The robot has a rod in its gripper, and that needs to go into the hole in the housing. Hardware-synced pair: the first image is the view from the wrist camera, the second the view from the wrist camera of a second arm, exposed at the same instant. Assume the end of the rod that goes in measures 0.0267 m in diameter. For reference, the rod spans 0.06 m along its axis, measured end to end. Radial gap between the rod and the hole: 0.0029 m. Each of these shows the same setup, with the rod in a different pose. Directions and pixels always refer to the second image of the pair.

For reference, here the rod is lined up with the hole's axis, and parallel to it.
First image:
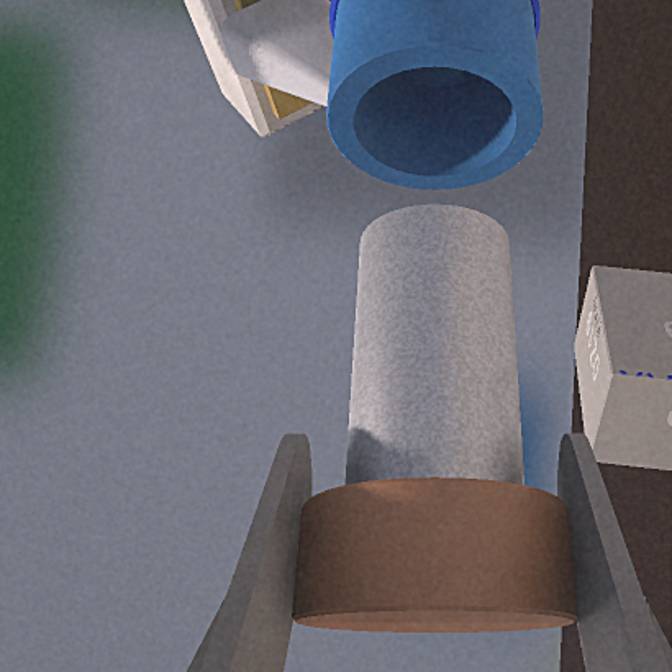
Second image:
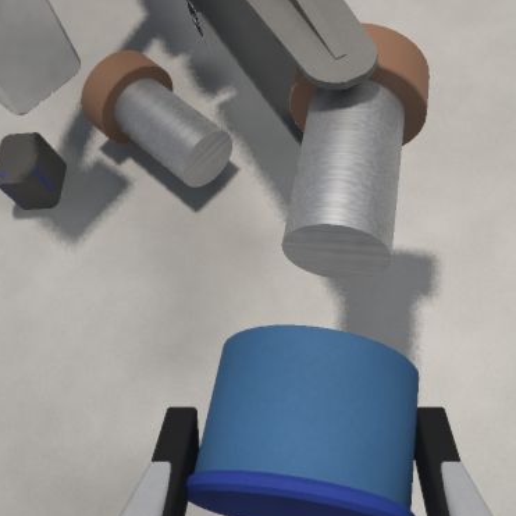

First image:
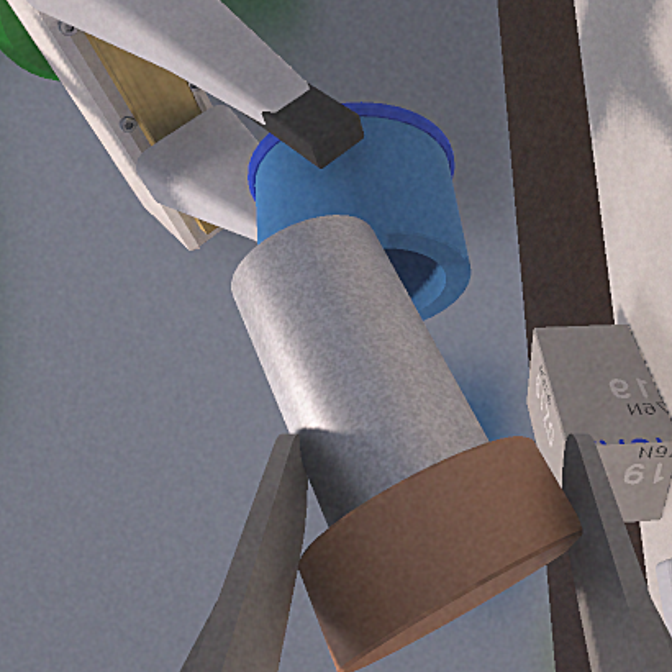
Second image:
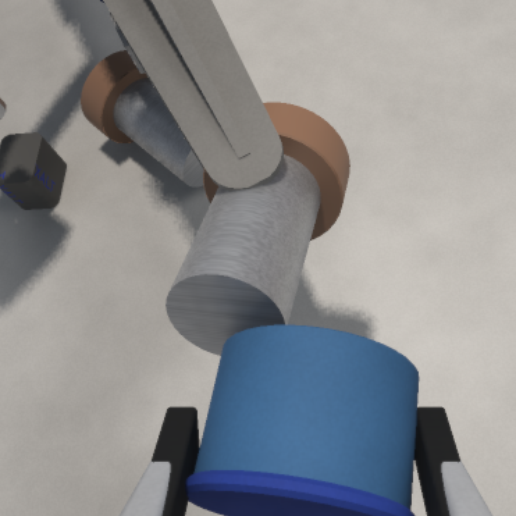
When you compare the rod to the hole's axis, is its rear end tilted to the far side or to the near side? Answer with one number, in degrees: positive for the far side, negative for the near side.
17.3

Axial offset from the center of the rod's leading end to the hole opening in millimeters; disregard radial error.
4.5 mm
